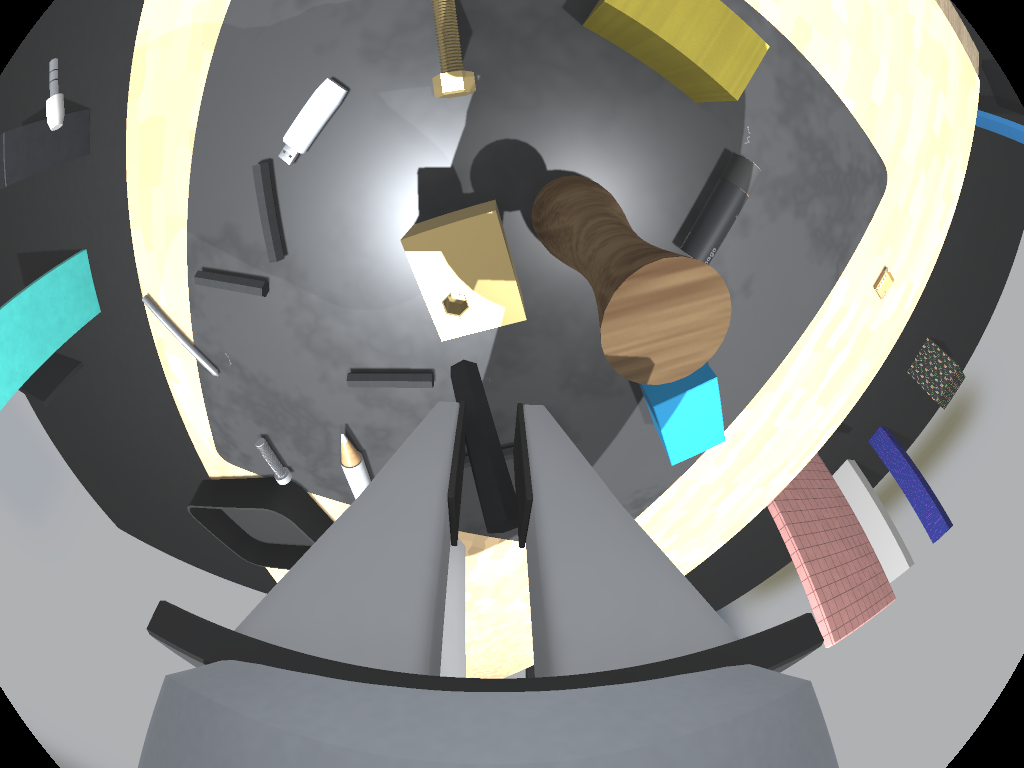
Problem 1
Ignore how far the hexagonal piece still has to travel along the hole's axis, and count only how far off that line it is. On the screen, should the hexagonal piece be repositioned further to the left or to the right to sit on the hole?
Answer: It should be repositioned further to the left.
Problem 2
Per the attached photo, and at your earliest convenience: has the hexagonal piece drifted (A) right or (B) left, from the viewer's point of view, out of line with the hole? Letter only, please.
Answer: A
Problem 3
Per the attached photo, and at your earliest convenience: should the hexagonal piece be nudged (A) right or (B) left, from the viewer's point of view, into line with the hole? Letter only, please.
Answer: B
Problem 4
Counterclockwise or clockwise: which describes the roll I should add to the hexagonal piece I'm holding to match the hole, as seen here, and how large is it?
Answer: Counterclockwise, 19°.
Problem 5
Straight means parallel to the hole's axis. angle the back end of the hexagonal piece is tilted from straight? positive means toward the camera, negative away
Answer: -9°
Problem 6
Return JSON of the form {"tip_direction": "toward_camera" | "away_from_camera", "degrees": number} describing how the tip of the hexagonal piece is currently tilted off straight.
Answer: {"tip_direction": "toward_camera", "degrees": 9}
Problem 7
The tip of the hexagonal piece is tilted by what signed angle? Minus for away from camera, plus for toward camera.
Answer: +9°
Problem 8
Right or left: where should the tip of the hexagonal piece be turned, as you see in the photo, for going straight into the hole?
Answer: right
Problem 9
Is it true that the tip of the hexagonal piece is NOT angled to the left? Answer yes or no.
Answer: no
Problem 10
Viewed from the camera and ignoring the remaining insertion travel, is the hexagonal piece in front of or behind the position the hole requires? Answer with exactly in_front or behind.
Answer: in_front
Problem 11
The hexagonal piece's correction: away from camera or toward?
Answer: Away from the camera.
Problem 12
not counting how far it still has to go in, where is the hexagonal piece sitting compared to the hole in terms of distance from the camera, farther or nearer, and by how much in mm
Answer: nearer, 2.0 mm
